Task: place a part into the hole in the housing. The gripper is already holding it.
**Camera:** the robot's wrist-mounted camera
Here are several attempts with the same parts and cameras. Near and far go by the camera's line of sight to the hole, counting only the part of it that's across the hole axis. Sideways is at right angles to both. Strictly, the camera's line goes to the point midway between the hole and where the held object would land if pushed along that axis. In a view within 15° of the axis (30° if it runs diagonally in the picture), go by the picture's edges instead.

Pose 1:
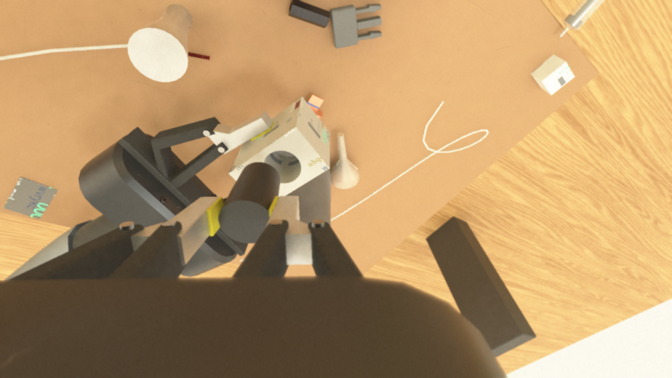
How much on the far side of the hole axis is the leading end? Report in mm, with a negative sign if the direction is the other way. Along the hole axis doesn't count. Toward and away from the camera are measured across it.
-6.6
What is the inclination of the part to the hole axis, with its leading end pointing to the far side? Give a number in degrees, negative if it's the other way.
0.0
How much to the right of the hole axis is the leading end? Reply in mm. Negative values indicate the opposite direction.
-10.3
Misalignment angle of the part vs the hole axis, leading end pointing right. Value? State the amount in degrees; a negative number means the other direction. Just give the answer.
0.0
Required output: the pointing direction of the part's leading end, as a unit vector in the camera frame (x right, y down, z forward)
[-0.01, -0.55, 0.84]

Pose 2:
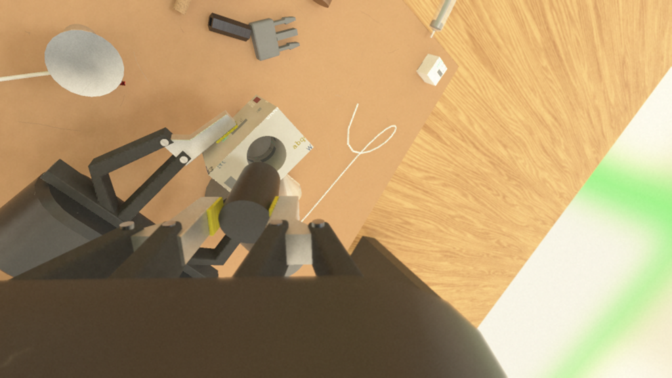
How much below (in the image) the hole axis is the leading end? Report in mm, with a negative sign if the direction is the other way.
+6.3
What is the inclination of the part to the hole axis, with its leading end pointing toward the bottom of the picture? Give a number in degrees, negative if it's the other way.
-9.8
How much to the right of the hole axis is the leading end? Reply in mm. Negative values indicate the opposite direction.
-9.1
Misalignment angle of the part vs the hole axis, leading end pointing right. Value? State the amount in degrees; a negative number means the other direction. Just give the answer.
+23.3
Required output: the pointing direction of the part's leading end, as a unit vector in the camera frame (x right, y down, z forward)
[-0.01, -0.55, 0.84]

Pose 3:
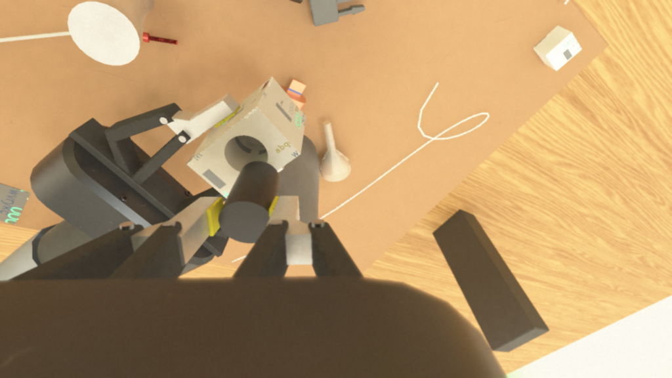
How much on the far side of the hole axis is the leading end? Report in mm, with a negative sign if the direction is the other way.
+4.2
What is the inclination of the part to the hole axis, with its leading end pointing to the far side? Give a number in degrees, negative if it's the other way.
-0.9
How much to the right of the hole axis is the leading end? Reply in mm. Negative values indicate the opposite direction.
+11.3
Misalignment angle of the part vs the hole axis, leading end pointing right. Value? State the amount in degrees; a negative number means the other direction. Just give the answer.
-0.8
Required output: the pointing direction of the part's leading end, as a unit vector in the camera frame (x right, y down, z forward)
[-0.02, -0.57, 0.82]

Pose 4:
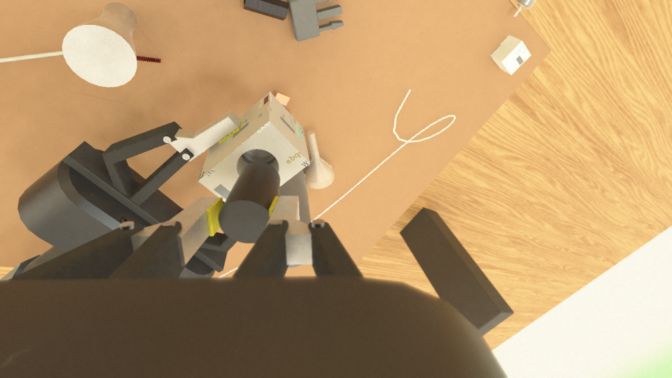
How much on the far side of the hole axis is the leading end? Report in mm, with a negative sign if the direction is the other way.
-0.4
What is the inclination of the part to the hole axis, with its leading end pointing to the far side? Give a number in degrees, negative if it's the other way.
-2.4
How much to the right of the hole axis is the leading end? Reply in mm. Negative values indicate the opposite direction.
+1.9
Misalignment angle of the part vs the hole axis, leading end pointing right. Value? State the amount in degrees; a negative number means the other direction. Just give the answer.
+7.9
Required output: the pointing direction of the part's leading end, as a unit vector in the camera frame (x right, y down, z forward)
[-0.01, -0.55, 0.84]

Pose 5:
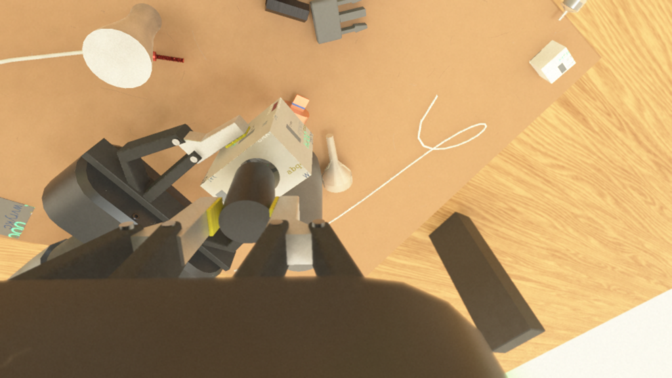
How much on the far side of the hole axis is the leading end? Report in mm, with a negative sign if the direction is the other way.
-3.5
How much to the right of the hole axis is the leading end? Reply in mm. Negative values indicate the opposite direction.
-1.7
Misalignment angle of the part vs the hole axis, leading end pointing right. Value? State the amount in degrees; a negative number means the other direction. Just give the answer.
-4.1
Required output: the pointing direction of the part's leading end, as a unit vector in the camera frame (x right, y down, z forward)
[-0.10, -0.55, 0.83]

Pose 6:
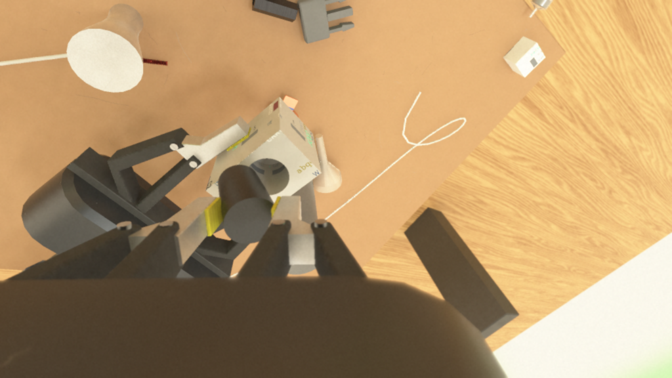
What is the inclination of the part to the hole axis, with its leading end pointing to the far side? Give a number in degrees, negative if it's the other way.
+4.5
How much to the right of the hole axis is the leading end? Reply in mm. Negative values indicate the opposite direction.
-15.2
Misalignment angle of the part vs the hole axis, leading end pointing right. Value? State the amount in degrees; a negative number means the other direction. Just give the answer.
-14.2
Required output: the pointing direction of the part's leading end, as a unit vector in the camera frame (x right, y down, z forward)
[-0.39, -0.48, 0.79]
